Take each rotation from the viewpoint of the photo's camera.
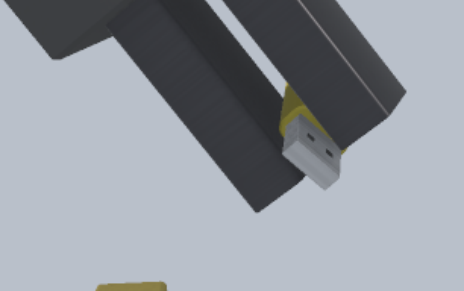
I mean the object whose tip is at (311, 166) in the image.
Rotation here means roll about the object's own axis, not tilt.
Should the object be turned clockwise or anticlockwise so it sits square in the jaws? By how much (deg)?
clockwise, 4.5°
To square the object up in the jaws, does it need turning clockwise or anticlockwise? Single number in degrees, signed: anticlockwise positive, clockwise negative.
-4.5
